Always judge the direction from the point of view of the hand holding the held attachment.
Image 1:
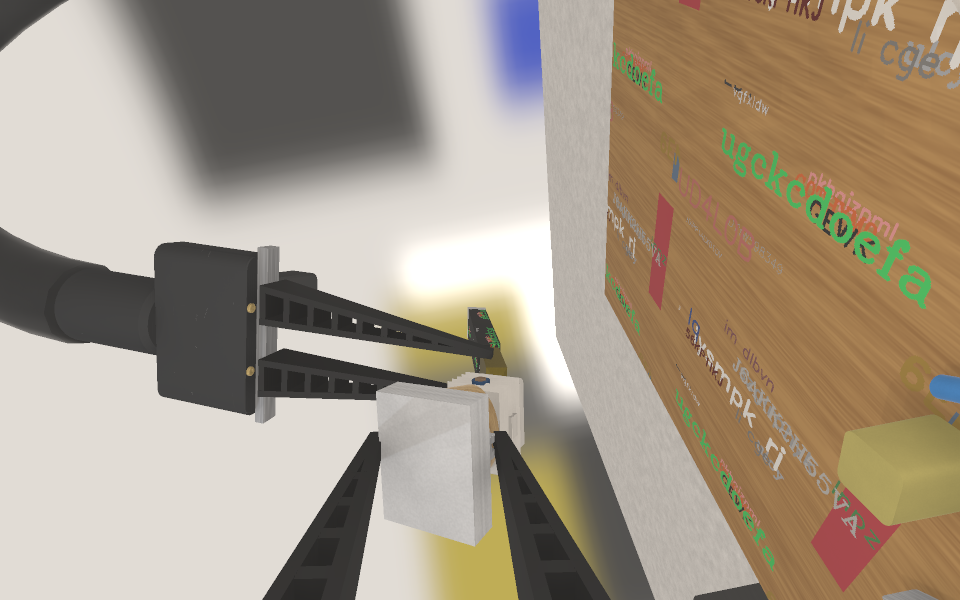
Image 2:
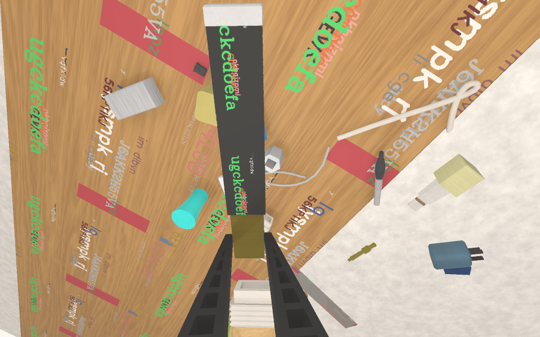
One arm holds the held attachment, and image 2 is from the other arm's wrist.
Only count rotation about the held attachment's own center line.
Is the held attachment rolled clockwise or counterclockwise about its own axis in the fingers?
counterclockwise
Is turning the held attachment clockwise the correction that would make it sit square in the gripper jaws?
yes
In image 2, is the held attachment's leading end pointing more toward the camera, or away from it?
toward
